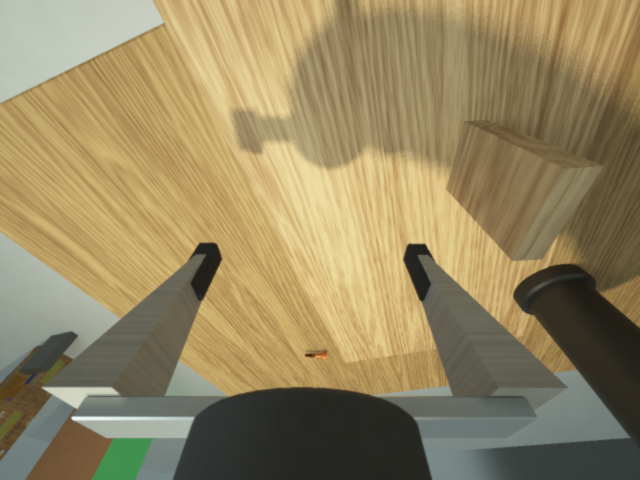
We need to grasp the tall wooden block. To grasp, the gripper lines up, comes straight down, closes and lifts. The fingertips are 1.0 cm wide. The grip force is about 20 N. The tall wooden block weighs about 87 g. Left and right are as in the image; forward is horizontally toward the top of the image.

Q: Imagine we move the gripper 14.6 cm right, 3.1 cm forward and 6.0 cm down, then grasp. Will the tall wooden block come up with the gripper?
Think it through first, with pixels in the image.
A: Open fingertips: (448, 160) and (601, 161)
Their height above the table: 6.8 cm
Way in: clear.
The fingers overlap it by 4.3 cm from their tips.
Width at the pads: 2.0 cm
Once gripped, the pads press on it head-on.
Weight: about 87 g
Center of mass: (498, 181), 2.1 cm horizontally from the middle of where it's gripped
The pads can hold that.
Answer: Yes
